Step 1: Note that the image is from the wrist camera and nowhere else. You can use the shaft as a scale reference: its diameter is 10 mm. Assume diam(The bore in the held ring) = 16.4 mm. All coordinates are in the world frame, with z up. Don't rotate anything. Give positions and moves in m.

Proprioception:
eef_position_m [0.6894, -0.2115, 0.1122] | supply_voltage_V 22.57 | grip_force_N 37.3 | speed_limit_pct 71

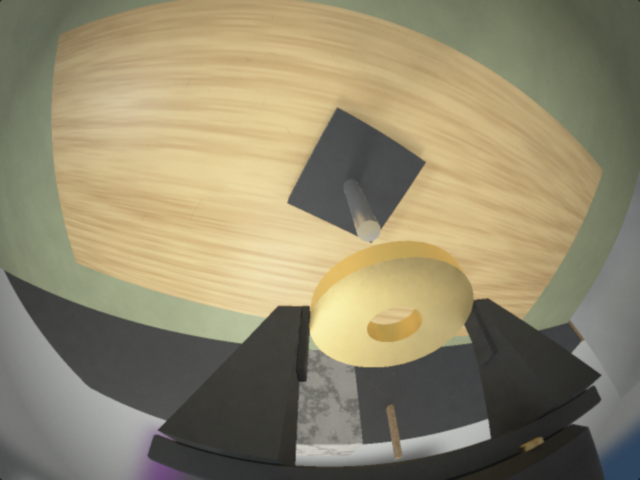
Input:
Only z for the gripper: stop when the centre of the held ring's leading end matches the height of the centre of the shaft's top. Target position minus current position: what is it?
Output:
[0.0000, 0.0000, -0.0381]
